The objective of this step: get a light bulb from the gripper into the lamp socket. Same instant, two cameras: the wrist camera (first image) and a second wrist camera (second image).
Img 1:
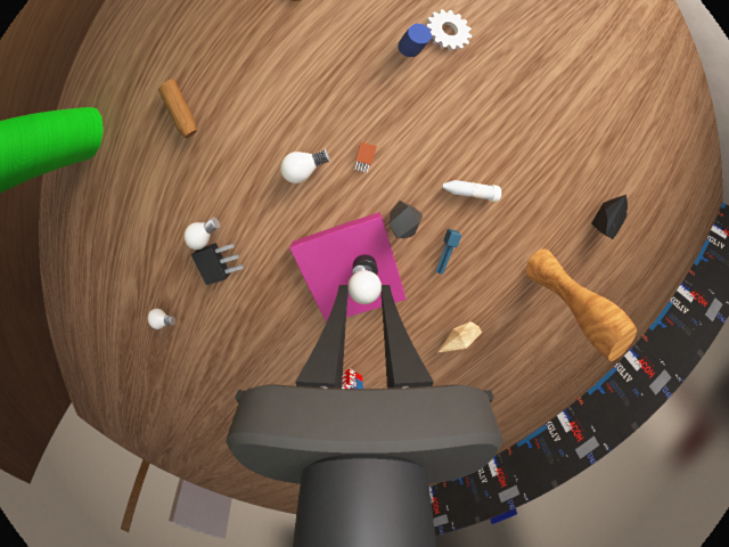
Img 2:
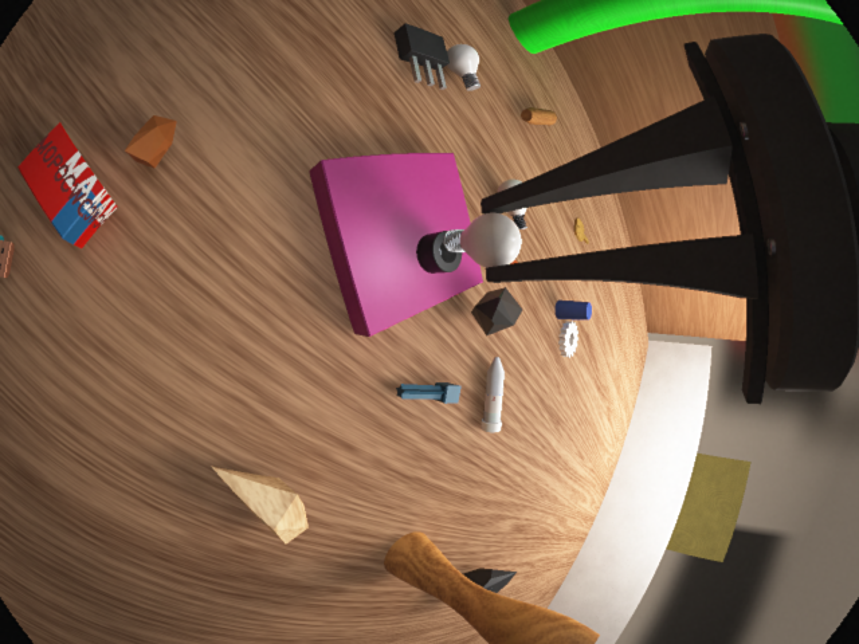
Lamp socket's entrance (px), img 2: (448, 251)
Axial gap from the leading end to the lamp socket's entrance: 0.7 mm
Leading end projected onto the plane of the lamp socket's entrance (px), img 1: (359, 270)

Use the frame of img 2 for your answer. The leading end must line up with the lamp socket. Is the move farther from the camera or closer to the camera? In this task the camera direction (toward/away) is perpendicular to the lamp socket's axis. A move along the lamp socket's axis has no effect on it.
Closer

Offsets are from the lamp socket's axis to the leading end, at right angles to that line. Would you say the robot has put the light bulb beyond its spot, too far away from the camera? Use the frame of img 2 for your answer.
Yes

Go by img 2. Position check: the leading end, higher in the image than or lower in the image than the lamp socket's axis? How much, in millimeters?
Higher, 5.3 mm
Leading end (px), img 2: (451, 240)
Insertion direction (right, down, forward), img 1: [-0.06, -0.48, 0.88]

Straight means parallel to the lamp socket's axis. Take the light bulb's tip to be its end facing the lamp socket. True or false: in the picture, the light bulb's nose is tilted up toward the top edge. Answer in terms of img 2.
True

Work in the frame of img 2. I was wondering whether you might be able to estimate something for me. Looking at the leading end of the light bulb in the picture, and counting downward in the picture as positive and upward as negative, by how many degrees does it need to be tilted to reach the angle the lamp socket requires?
+6°
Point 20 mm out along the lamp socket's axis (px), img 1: (367, 283)
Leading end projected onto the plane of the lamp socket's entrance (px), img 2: (450, 241)
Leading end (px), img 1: (359, 271)
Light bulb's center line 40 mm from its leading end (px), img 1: (367, 296)
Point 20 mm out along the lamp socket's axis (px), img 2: (478, 247)
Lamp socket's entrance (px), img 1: (365, 272)
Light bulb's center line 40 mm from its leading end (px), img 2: (515, 241)

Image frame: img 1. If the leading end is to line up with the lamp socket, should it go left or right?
Right

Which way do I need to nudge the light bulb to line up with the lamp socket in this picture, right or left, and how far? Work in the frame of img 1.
Right, 5.5 mm
